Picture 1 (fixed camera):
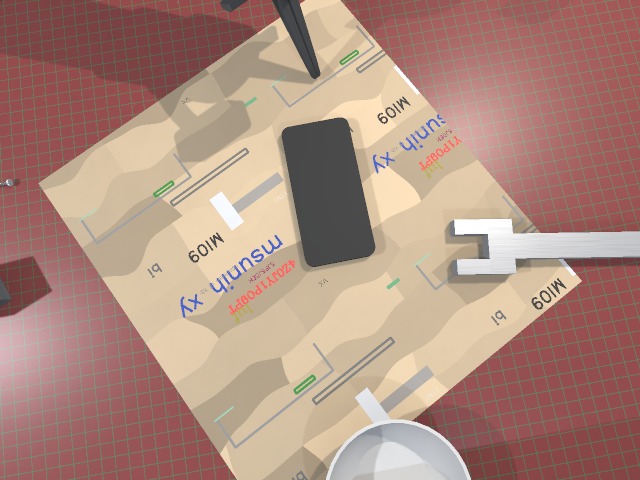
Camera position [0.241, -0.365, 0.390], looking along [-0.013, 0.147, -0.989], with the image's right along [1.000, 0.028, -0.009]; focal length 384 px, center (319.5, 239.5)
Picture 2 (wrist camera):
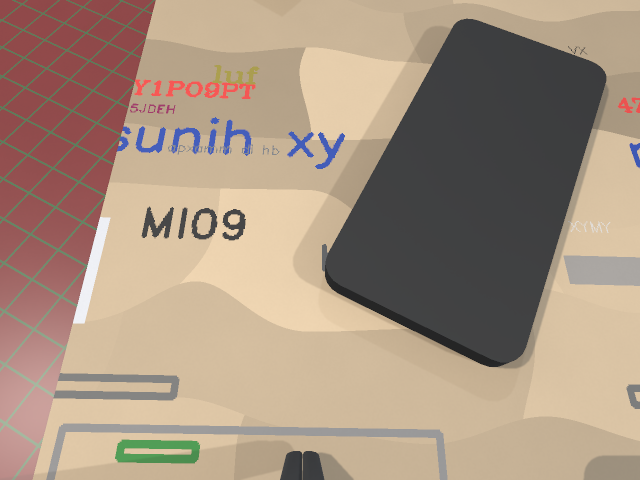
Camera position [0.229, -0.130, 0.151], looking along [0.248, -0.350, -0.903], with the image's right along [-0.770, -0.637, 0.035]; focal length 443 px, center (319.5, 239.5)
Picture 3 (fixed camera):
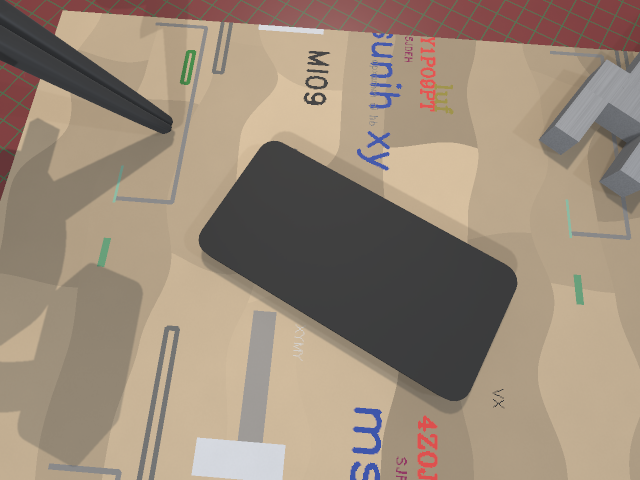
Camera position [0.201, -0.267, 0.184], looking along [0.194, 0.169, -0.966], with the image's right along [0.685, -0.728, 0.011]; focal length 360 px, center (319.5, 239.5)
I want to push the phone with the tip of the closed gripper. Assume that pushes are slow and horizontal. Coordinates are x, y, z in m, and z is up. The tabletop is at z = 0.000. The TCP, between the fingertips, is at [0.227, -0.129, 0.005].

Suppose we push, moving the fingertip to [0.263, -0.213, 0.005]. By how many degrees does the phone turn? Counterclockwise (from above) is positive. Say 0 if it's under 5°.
-12
